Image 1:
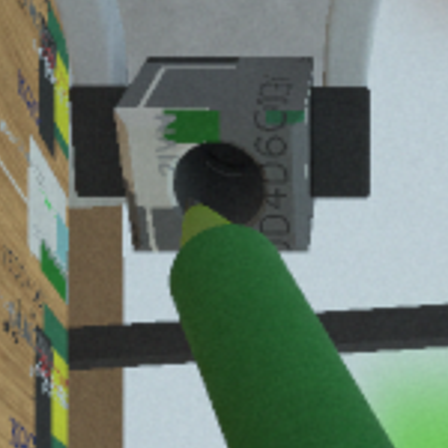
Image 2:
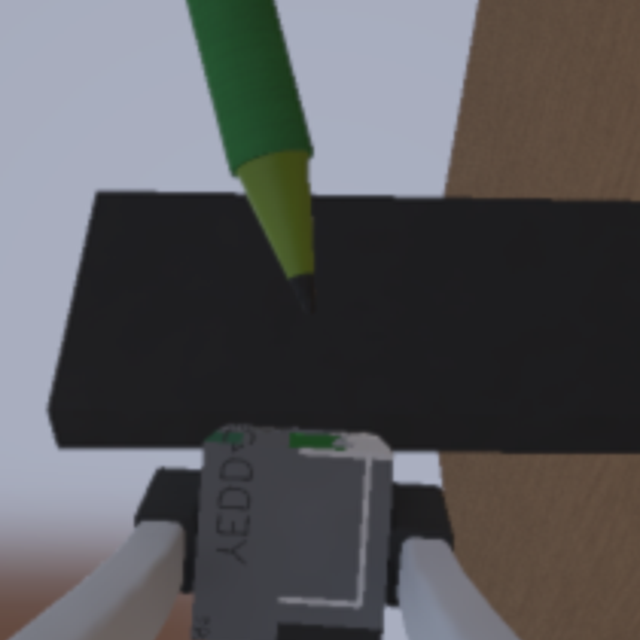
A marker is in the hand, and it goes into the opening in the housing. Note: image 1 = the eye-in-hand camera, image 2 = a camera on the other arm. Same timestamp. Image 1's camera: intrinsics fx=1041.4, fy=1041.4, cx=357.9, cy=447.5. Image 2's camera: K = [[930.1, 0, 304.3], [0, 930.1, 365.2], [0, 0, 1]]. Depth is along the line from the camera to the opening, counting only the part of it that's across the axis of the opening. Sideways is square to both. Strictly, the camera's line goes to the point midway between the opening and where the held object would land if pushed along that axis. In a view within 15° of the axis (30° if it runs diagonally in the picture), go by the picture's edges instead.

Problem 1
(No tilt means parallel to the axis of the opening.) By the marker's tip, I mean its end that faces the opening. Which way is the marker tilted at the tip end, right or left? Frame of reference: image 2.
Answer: Right
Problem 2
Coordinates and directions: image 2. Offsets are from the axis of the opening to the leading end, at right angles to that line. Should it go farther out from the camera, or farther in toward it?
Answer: Farther out from the camera, 6 mm.
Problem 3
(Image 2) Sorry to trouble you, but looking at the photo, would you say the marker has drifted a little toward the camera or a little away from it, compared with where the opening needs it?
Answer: toward
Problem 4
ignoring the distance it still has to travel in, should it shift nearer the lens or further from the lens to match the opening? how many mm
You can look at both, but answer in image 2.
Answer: further from the lens, 6 mm
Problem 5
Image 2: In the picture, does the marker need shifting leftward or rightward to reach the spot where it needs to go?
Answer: It needs shifting leftward.
